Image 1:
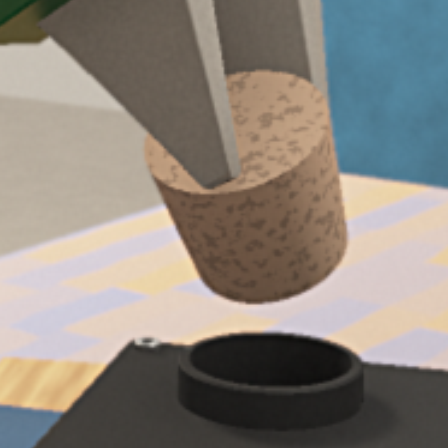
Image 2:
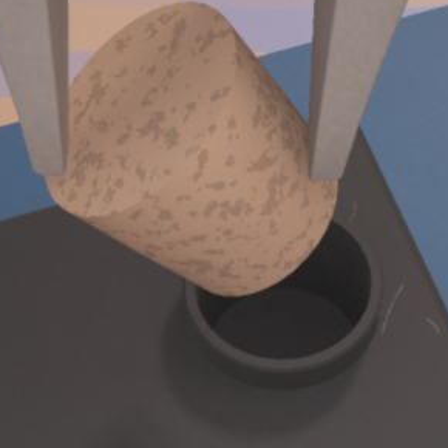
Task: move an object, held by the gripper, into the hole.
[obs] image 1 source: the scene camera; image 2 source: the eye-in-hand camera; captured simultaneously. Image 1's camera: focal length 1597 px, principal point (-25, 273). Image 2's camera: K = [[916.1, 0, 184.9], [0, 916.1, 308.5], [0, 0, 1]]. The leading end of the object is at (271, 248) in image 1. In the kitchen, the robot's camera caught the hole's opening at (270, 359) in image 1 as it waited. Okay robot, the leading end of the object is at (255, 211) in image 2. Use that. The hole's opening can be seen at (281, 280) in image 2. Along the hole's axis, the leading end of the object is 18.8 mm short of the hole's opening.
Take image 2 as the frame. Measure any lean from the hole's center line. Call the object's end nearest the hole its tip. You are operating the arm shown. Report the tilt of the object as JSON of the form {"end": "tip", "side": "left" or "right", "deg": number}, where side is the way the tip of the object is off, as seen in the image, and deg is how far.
{"end": "tip", "side": "right", "deg": 31.2}
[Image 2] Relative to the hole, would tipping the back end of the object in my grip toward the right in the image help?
Yes
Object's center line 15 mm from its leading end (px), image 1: (248, 175)
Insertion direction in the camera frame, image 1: [0.02, 0.96, 0.28]
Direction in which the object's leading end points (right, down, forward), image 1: [0.34, 0.70, 0.63]
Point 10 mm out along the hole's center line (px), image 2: (281, 241)
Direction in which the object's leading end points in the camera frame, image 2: [0.60, 0.40, 0.69]
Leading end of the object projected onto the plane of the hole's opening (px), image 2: (259, 288)
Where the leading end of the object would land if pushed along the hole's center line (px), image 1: (267, 366)
